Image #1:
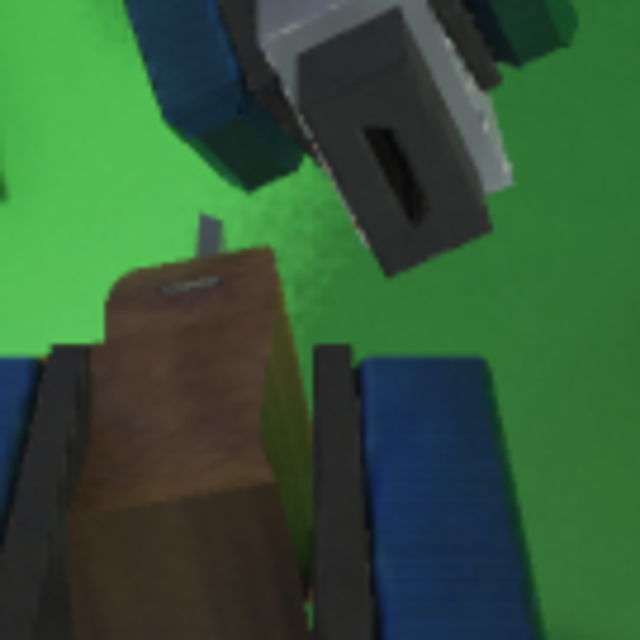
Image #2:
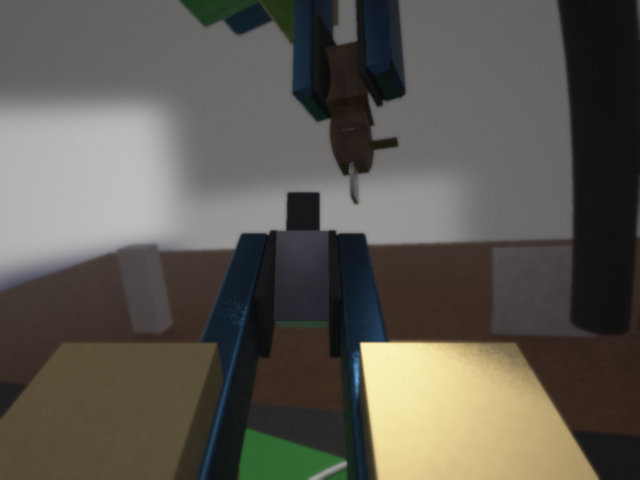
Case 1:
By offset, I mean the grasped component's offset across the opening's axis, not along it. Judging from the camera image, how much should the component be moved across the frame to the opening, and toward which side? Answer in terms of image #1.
9 mm toward the right

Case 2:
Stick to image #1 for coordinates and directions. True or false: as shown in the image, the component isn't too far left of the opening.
False

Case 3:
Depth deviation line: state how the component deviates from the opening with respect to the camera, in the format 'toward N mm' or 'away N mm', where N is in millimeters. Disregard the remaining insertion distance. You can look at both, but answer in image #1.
away 4 mm

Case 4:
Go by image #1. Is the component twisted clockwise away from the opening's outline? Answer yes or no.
Yes

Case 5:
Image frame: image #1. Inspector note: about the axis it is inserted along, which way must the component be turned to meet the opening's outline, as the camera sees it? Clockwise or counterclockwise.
counterclockwise

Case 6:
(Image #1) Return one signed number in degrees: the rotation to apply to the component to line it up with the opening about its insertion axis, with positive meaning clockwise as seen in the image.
-15
